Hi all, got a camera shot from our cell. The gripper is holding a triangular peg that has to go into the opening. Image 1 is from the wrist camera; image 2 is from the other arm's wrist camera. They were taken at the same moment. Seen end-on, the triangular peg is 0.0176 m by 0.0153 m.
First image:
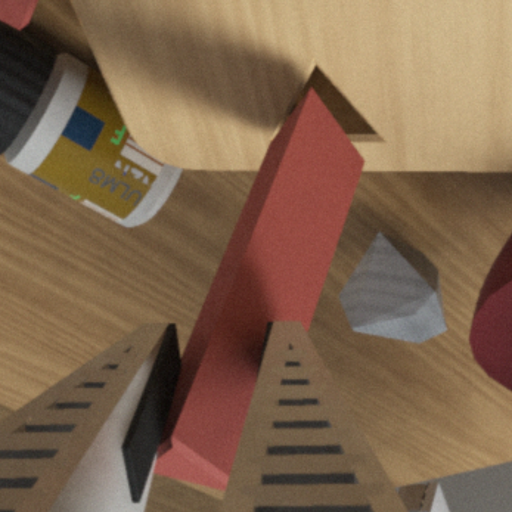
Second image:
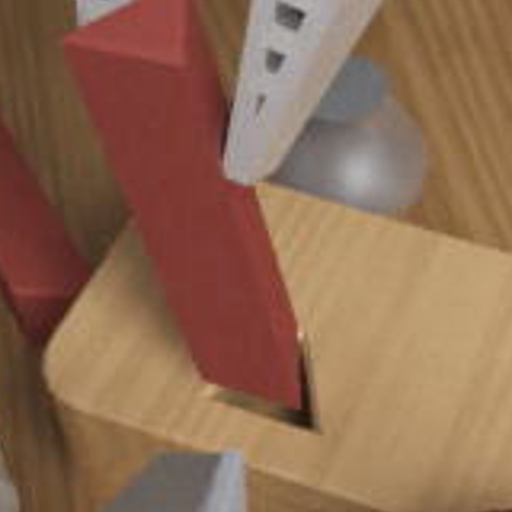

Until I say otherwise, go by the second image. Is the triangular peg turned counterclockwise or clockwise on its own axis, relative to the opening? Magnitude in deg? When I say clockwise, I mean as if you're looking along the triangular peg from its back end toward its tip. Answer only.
clockwise, 5°
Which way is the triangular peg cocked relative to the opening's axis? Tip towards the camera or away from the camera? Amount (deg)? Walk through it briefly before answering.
If it were straight, the triangular peg would be seen about 37° from end-on
It's seen about 42° from end-on
Its back end leans 42 - 37 = 5° away from the camera, so its tip points towards the camera
So: towards, 5°
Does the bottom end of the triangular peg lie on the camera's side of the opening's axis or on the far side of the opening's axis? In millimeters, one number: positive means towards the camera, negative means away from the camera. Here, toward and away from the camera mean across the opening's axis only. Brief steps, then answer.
The second image: tip at [268, 374], opening at [274, 385]
The first image: tip at [316, 127], opening at [323, 116]
Let g be the gap along the axis, d the offset away from the second image's camera, and s the offset to the right in the second image
s ≈ -0.8 mm
In the second image it looks 1.7 mm out along the axis: 0.6 g + 0.8 d = 1.7
In the first image it looks 2.1 mm out along the axis: 0.7 g - 0.51 d - 0.49 s = 2.1
Solving: g = 2.6 mm, d = 0.2 mm
So: -0.2
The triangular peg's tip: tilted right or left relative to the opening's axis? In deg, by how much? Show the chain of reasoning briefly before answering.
Tip at [268, 374]
50 mm back along its center line: [177, 121]
If it were straight, that would be at [238, 132]
The difference has a component of 59.7 px left
At about 8.08 px/mm, that's 59.7 / 8.08 = 7.4 mm
Its back end leans asin(7.4 / 50) = 9° that way, so its tip points right
So: right, 9°
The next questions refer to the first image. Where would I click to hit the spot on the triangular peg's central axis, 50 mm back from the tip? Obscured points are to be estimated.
[221, 376]
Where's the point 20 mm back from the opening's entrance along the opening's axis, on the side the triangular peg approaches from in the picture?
[308, 205]
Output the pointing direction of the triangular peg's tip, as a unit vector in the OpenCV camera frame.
[0.26, -0.85, 0.46]
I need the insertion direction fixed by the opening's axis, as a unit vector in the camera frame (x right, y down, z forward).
[0.10, -0.86, 0.50]
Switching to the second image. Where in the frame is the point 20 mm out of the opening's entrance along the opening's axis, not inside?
[265, 302]
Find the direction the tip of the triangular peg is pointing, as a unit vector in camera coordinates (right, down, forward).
[0.14, 0.58, 0.80]
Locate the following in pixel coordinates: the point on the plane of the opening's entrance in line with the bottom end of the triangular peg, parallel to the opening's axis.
[269, 384]
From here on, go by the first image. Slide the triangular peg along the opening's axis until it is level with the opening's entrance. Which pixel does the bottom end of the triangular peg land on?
[318, 117]
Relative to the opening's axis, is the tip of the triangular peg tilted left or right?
right
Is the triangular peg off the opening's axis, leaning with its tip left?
no
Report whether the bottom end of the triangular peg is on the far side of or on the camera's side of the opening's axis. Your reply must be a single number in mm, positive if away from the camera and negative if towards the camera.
0.4
